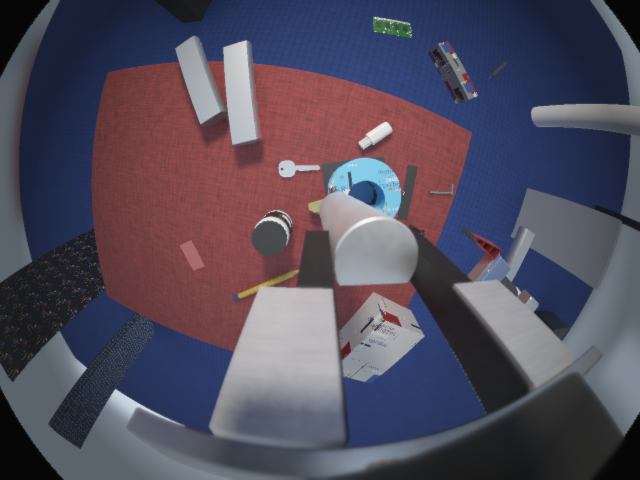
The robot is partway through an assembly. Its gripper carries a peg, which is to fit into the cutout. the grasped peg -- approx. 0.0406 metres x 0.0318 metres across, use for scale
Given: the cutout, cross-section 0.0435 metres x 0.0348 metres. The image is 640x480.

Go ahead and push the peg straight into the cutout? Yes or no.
No. Swing the peg's rear end 3° left, pivoting on its tip. Twist it 10° counterclockwise, as seen from its rear end. Shift the peg 0.0321 m right and 0.0110 m toward the top of the picture. Then push it straight in.
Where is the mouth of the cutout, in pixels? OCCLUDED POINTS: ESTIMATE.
(366, 200)
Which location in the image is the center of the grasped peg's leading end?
(338, 210)
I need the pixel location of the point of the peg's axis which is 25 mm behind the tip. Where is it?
(341, 214)
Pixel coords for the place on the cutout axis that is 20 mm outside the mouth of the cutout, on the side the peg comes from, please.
(370, 202)
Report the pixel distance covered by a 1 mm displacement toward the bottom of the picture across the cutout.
0.9
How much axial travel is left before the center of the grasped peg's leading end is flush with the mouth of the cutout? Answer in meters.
Can't tell exactly when looking along the axis: about 0.0000 to 0.0230 m. A side view would help.
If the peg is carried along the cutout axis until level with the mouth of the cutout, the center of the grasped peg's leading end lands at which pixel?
(337, 209)
